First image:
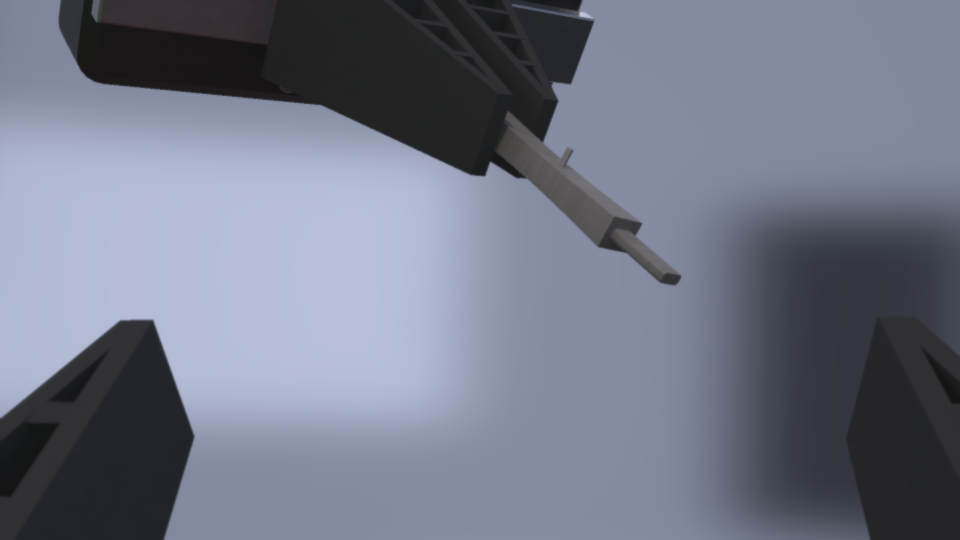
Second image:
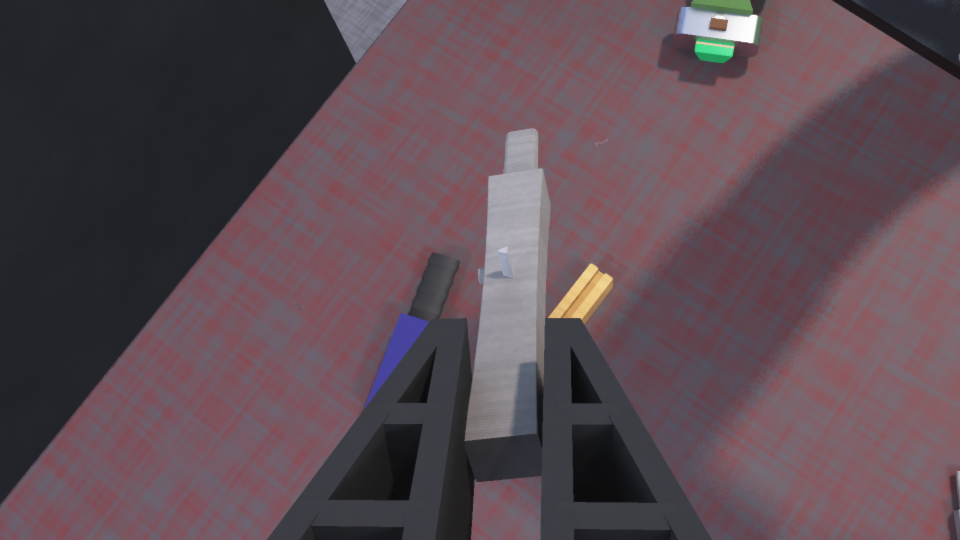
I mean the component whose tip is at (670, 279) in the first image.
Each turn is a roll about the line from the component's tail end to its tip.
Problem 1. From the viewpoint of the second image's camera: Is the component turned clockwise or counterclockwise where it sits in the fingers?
Counterclockwise

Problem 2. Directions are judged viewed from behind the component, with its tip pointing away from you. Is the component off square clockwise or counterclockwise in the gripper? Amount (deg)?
Counterclockwise, 9 deg
